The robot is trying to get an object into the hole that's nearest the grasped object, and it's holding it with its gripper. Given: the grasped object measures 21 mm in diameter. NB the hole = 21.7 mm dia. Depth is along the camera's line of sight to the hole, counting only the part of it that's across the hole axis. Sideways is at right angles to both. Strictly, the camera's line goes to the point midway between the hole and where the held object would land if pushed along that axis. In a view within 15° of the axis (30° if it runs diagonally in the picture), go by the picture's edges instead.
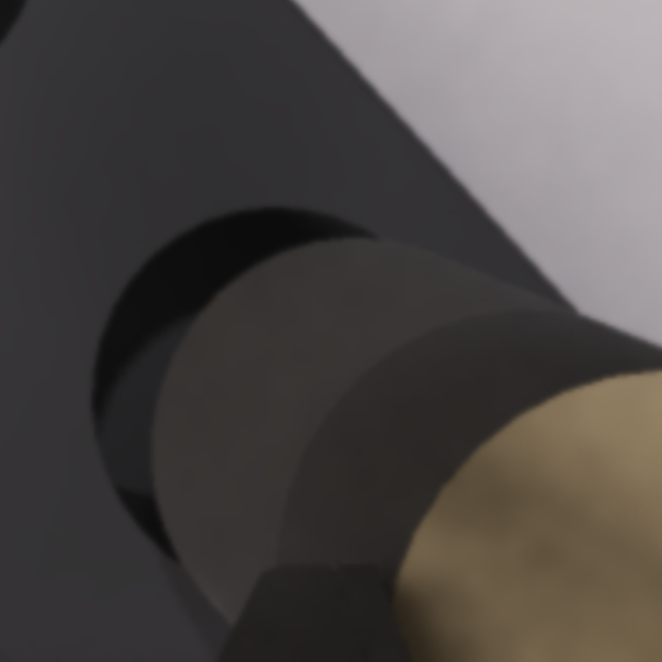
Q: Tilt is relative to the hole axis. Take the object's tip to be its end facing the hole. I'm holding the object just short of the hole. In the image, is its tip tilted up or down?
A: Up
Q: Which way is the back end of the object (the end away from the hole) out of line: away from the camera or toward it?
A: Away from the camera
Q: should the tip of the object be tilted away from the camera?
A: yes
